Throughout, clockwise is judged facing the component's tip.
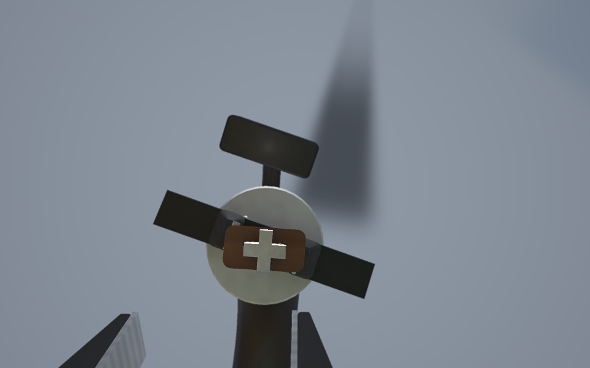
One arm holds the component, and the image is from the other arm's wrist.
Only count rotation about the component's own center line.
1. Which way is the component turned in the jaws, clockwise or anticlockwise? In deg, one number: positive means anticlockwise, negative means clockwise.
15.5

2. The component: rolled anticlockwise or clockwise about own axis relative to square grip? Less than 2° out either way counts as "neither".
anticlockwise
